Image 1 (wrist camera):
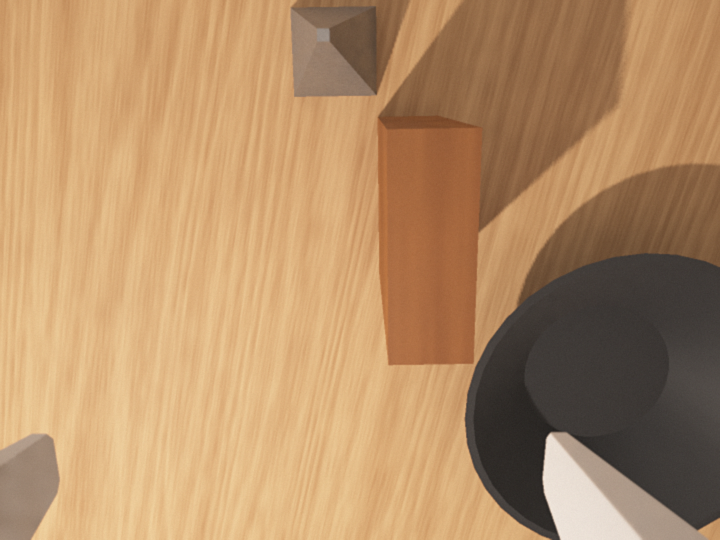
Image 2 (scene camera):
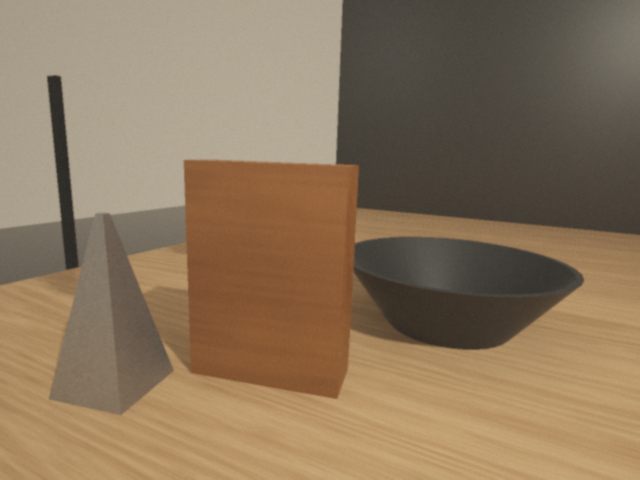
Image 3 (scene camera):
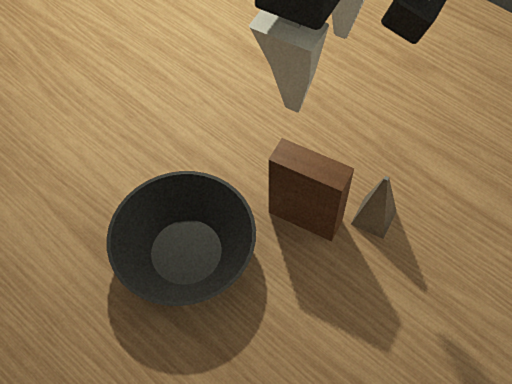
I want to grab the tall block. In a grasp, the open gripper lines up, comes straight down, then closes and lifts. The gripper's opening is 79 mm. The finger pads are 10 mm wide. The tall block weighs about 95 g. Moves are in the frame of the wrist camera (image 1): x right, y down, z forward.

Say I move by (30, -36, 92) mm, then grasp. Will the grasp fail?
No.

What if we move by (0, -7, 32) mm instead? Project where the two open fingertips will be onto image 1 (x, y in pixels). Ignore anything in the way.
(132, 379) and (498, 378)
